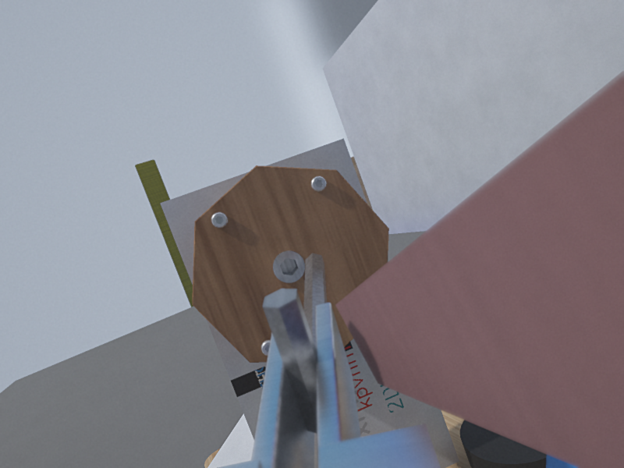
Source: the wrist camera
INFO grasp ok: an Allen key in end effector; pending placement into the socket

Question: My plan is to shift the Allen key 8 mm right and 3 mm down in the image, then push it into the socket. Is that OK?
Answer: Not yet. That move goes the wrong way. Tilt the Allen key's back end 8° right and 18° up in the image, pivoting on its tip. Twist it 4° counterclockwise, as seen from its back end. Shift the Allen key 8 mm left and 3 mm down in the image. Then slide it straight in.
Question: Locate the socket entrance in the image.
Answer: [289, 266]
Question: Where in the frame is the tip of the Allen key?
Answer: [314, 261]
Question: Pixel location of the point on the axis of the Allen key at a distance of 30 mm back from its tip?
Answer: [315, 303]
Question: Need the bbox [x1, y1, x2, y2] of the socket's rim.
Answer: [280, 258, 297, 275]
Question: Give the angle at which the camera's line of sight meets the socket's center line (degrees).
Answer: 8°
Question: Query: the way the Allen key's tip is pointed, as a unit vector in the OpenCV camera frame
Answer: [0.00, -0.34, 0.94]
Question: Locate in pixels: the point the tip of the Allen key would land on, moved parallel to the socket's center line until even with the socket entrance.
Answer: [310, 258]
